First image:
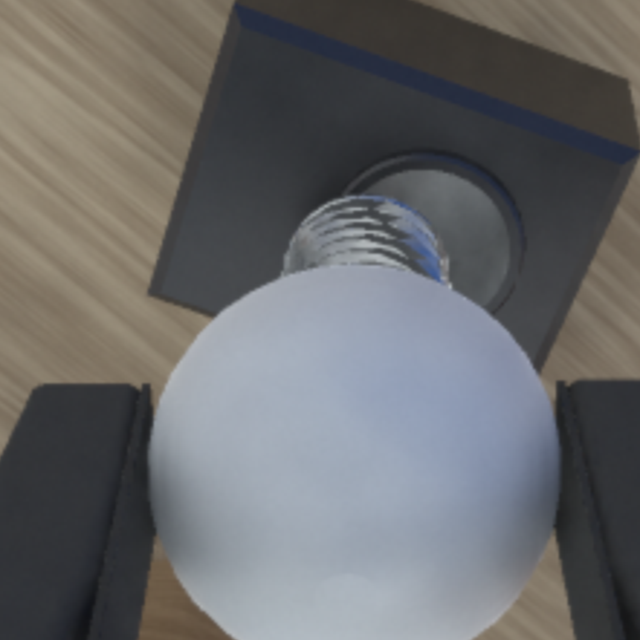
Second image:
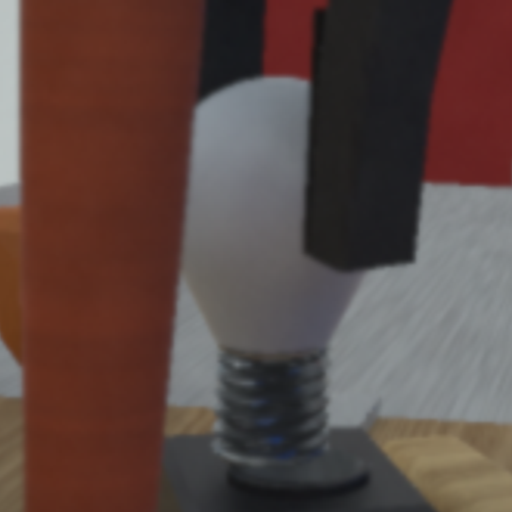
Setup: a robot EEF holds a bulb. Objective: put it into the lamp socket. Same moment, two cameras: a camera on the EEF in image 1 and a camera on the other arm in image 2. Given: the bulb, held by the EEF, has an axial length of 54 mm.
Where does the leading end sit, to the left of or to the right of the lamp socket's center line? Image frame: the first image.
Left
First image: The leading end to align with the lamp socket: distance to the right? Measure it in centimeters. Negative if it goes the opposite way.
0.6
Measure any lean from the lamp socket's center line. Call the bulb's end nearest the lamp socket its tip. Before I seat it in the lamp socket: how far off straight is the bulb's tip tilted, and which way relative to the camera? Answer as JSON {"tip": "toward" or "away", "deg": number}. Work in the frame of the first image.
{"tip": "toward", "deg": 2.9}
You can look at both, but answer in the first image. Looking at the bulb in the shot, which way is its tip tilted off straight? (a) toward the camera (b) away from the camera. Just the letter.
a
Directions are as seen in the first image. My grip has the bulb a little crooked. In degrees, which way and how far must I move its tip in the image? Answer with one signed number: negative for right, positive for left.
-4.3°
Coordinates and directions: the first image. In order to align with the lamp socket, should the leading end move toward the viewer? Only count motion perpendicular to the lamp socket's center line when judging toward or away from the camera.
Yes
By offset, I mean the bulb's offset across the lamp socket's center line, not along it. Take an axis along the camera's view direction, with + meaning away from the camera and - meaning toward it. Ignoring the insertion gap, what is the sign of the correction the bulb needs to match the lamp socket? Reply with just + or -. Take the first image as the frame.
-
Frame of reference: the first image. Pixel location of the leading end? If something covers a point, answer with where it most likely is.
(366, 264)
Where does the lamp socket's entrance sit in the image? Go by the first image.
(424, 251)
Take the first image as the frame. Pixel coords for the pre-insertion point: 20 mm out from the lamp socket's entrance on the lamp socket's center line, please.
(411, 336)
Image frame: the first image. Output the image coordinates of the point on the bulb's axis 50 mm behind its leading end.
(349, 564)
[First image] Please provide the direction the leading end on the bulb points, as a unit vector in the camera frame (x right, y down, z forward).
[0.03, -0.55, 0.83]
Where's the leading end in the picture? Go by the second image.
(271, 448)
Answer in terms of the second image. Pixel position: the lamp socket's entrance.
(299, 462)
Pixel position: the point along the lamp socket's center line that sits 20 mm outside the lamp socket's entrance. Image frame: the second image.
(306, 323)
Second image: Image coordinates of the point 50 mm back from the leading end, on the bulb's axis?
(278, 108)
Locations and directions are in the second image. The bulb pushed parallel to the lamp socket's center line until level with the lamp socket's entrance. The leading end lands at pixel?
(270, 453)
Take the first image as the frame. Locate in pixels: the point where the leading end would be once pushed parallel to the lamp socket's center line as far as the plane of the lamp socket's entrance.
(367, 261)
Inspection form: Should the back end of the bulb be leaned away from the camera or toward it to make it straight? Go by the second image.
The back end should be leaned 5.0° away from the camera.
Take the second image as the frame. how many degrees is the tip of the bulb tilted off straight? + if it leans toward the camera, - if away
-5.0°
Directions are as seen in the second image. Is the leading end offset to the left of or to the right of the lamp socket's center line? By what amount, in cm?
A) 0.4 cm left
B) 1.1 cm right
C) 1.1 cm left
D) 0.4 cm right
A
